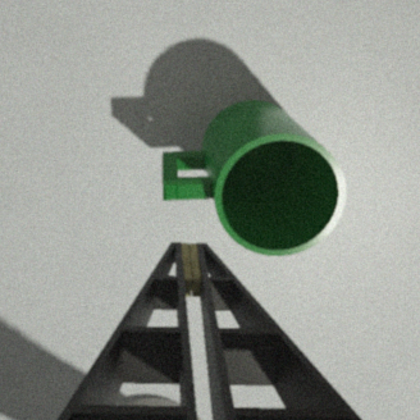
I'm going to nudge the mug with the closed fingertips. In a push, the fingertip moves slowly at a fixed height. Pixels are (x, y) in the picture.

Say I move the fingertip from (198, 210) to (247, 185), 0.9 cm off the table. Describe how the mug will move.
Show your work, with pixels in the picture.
In the picture, it goes mostly right.
The center of mass is at (251, 166). Projected to the push's height, it's at (244, 152).
The push's line passes below the center of mass.
Pushing right, below the center of mass, turns it counterclockwise.
Answer: It slides, and turns counterclockwise by about 35° (seen from above).
